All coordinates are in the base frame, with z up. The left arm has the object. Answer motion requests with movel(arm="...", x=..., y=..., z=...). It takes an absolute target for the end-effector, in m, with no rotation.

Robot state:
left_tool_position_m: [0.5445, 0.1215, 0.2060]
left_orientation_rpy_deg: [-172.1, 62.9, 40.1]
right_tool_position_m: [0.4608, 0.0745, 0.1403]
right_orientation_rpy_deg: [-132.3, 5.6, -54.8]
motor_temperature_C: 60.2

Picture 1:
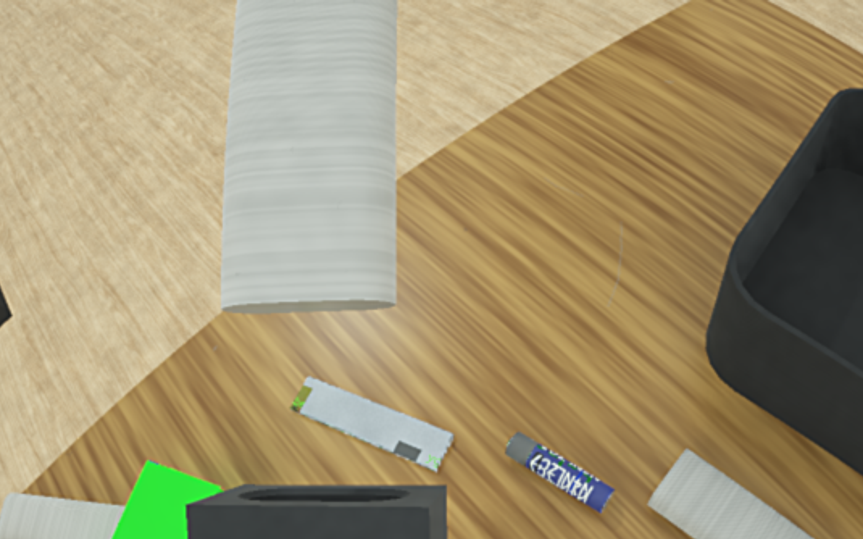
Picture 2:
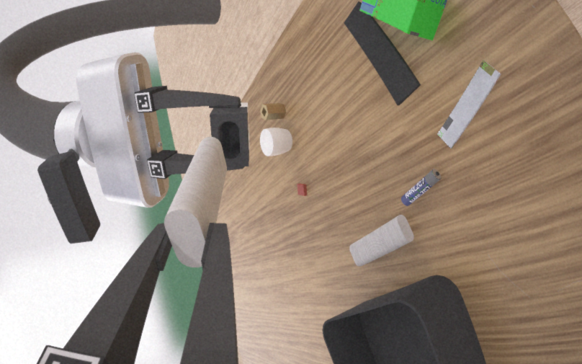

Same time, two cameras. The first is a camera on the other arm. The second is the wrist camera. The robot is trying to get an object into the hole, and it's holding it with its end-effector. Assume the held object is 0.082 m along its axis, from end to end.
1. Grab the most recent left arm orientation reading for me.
[-172.1, 62.9, 40.1]
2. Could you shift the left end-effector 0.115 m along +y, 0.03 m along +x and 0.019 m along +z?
movel(arm="left", x=0.5745, y=0.2365, z=0.2250)
